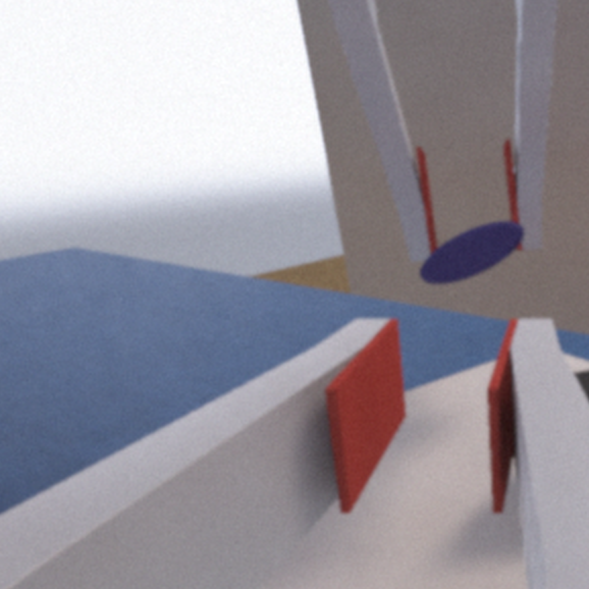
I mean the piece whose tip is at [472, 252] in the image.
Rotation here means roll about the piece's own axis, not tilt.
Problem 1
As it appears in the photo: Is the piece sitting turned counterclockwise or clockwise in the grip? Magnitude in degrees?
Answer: Counterclockwise, 20 deg
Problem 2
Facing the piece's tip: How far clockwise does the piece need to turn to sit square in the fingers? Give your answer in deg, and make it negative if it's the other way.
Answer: 20
